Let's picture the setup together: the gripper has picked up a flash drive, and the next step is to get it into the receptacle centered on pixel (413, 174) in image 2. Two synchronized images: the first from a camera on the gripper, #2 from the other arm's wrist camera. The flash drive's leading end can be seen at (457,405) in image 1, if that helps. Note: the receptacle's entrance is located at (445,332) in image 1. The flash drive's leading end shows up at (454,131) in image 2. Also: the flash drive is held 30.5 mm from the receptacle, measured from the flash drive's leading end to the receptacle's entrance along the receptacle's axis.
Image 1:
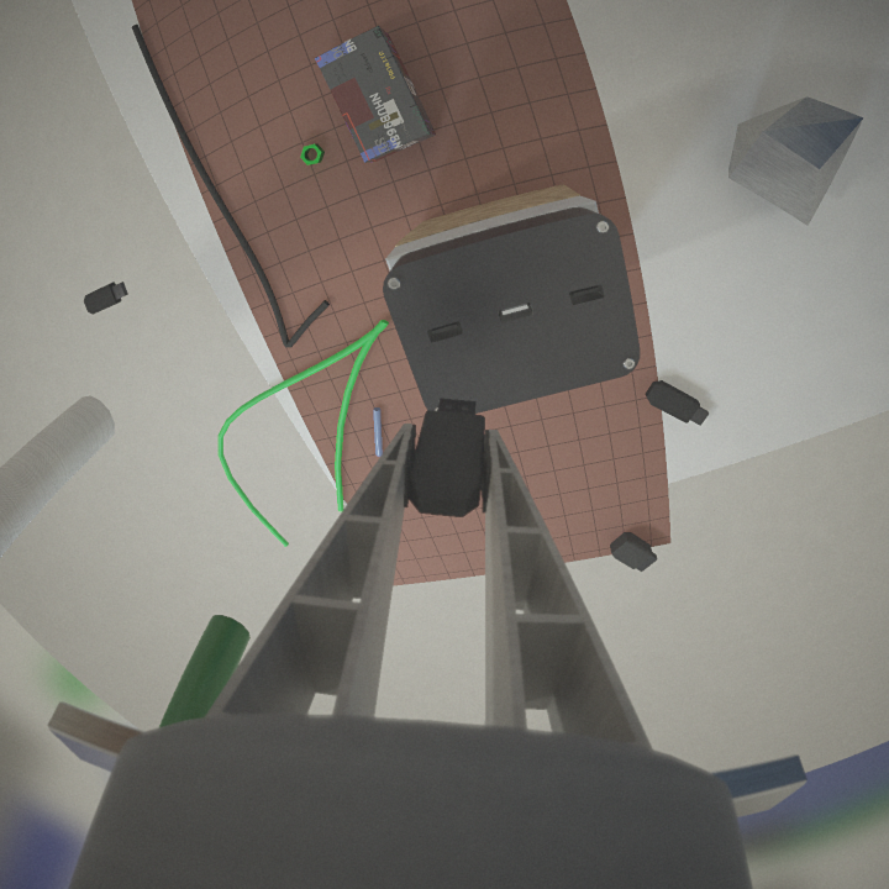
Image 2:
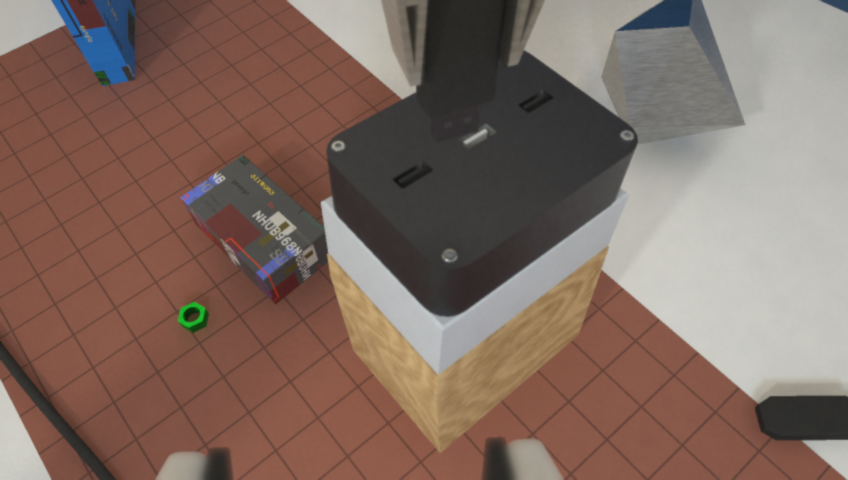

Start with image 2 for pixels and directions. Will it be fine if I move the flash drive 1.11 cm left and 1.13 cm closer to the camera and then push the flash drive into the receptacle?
Not yet. That move goes the wrong way. Tilt the flash drive's tail end 2 degrees right and 2 degrees farther from the camera, pivoting on its tip. Turn it 21 degrees counterclockwise, as seen from its tail end. Shift the flash drive 1.11 cm left and 1.13 cm farther from the camera. Then push it straight in.
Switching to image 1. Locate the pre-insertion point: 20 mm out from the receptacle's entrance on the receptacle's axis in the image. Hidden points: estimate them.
(442,351)
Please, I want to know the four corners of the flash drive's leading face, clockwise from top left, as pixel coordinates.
(439,397), (476,401), (475,413), (439,409)
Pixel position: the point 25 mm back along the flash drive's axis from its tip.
(451,446)
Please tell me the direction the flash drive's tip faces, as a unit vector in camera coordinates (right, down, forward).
[0.10, -0.54, 0.84]
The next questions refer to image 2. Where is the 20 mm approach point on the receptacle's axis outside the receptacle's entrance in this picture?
(414,128)
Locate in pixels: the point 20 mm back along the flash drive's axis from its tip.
(456,74)
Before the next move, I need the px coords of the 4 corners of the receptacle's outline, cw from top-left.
(391,179), (423,160), (434,170), (402,189)
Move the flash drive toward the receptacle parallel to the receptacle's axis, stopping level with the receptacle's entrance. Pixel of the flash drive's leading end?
(448,204)
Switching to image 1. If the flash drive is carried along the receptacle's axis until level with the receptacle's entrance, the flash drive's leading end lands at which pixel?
(459,369)
